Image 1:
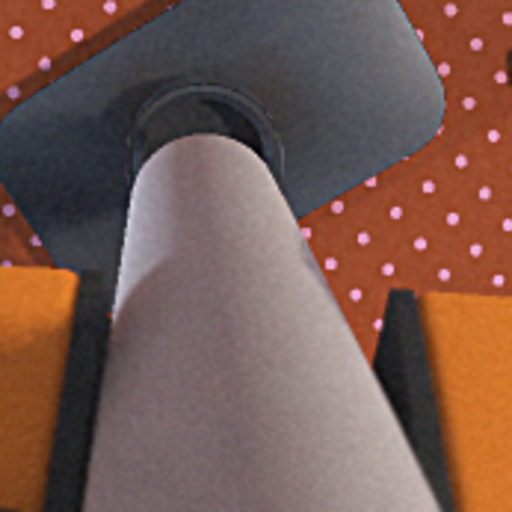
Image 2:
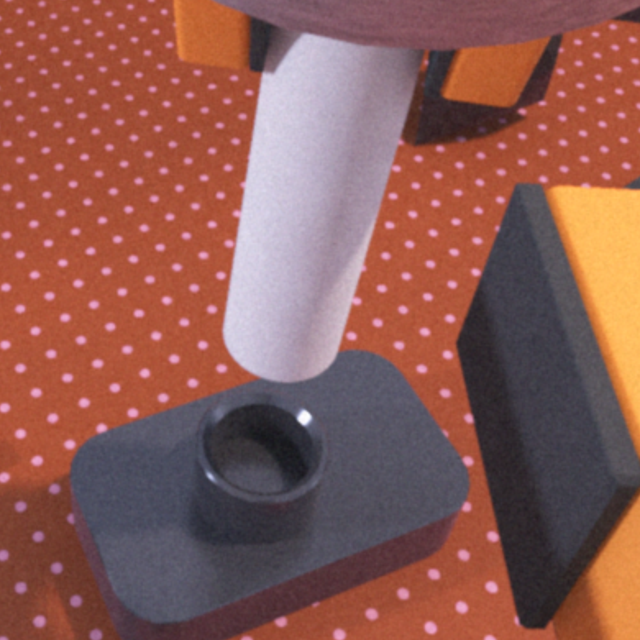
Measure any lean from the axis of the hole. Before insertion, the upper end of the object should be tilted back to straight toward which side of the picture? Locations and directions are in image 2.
Left
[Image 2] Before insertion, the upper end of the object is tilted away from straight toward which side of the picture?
Right
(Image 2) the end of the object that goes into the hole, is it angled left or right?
left
